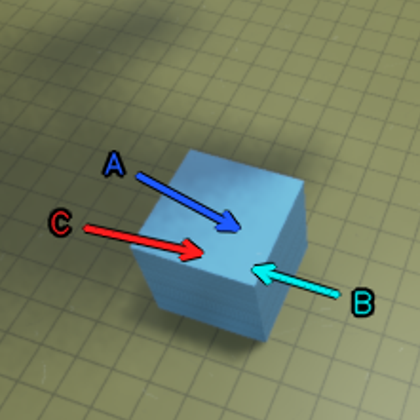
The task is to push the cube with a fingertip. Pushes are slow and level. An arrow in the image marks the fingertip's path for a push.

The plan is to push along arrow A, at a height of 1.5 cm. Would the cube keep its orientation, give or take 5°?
No

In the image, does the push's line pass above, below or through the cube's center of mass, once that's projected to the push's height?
Above it

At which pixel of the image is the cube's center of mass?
(228, 247)

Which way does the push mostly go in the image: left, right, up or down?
right

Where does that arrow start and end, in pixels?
From (139, 176) to (235, 227)
